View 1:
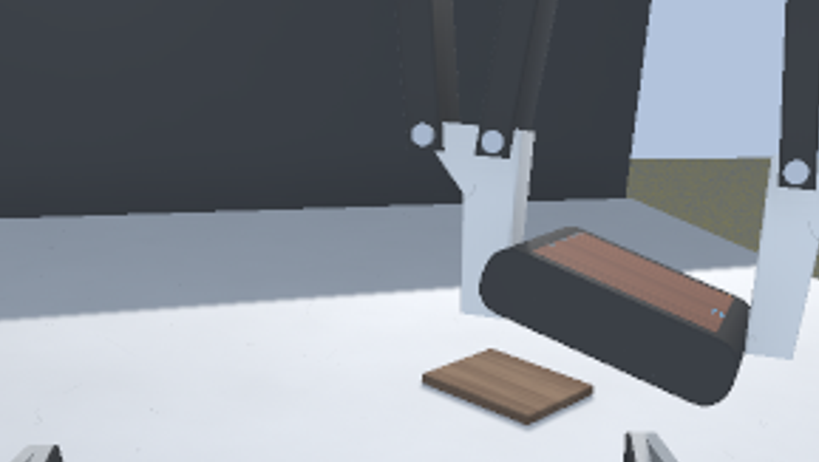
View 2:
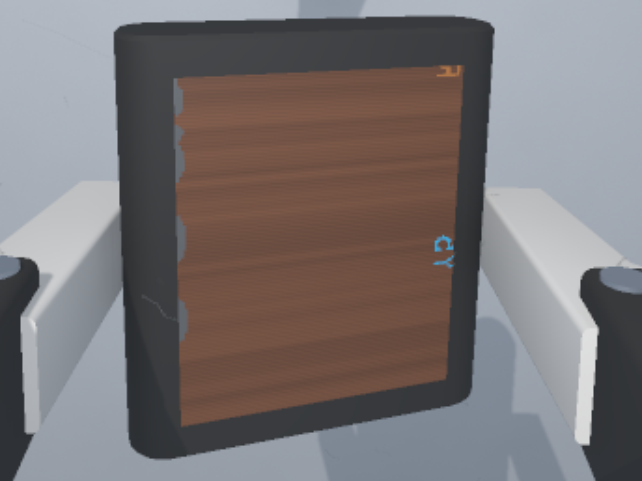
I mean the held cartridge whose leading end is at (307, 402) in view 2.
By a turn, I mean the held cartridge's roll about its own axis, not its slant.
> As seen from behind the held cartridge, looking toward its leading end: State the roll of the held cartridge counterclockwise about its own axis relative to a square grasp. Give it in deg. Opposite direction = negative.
17
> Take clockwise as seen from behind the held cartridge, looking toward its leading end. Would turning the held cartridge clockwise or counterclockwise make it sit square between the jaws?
clockwise
